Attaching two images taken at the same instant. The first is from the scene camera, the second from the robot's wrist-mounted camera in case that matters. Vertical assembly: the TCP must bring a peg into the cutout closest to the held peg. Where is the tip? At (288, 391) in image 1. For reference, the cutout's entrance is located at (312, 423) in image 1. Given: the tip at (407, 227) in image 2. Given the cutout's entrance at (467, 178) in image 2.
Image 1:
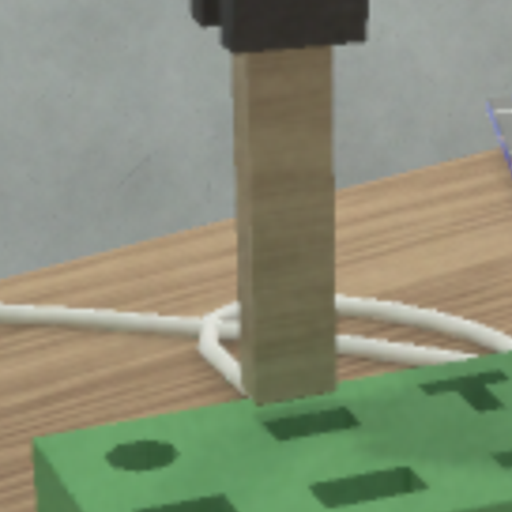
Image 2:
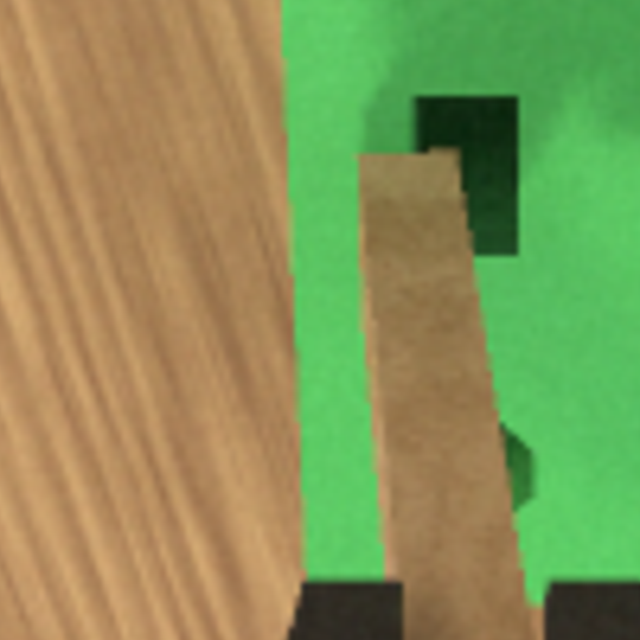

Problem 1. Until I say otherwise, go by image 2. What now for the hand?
Swing the peg's rear end 4° left, pivoting on its tip. Shift the peg 5 mm right and 2 mm closer to the camera. Then slide it straight in.
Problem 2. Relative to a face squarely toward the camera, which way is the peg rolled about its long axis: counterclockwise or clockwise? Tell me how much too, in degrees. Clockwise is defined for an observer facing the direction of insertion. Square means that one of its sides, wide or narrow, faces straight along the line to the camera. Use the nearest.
clockwise, 5°
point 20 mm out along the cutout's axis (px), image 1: (306, 304)
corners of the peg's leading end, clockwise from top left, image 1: (245, 389), (318, 375), (332, 392), (258, 406)
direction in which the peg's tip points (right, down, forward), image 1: [-0.02, 0.90, 0.43]
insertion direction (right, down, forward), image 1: [0.01, 0.93, 0.37]
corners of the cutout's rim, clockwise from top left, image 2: (413, 96), (519, 96), (518, 256), (416, 257)
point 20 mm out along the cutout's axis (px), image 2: (467, 308)
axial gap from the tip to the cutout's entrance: 4 mm
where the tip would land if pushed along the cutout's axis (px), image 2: (408, 201)
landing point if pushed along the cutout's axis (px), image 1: (289, 415)
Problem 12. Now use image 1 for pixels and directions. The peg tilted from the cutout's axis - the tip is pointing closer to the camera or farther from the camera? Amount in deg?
farther, 4°
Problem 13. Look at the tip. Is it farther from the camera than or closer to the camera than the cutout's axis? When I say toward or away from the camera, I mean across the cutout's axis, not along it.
farther
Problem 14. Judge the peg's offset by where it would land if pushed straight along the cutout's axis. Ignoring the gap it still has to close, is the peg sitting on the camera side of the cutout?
No
